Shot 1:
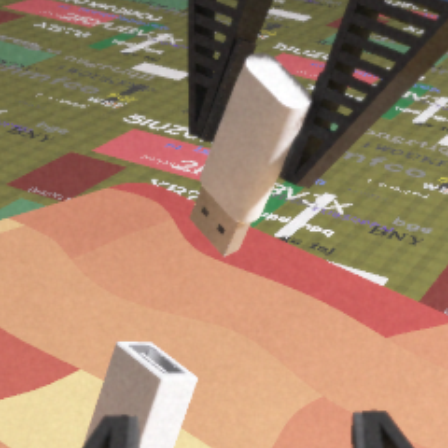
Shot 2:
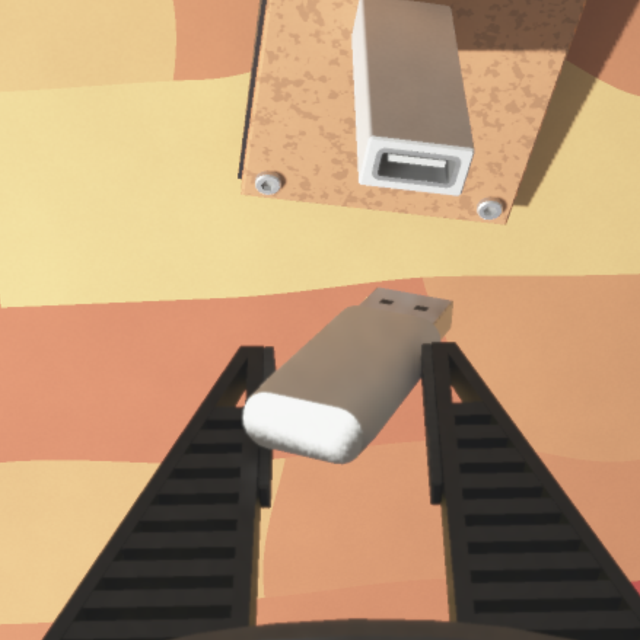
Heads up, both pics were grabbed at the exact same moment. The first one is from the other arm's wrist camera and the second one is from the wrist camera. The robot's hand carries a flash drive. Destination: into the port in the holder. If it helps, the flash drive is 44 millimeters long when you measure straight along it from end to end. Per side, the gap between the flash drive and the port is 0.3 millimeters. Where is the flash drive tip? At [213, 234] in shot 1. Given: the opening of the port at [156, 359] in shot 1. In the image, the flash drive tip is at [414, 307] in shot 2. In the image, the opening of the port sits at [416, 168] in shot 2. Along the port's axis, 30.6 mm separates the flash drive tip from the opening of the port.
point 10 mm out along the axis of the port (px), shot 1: [170, 318]
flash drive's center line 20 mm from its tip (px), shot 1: [240, 170]
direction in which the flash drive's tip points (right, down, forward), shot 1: [-0.29, 0.58, 0.76]
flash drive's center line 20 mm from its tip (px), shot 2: [370, 354]
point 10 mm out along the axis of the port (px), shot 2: [420, 207]
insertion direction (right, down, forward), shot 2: [-0.03, -0.69, 0.73]
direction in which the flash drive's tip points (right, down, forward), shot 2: [0.34, -0.27, 0.90]
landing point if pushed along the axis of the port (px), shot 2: [402, 176]
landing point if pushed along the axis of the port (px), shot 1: [169, 363]

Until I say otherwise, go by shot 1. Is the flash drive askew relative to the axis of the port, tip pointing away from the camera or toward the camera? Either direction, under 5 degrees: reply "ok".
away

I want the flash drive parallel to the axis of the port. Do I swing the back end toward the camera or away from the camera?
away

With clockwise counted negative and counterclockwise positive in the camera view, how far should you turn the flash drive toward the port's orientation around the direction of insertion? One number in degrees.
-10°

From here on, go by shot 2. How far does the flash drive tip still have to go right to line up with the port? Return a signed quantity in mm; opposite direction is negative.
3
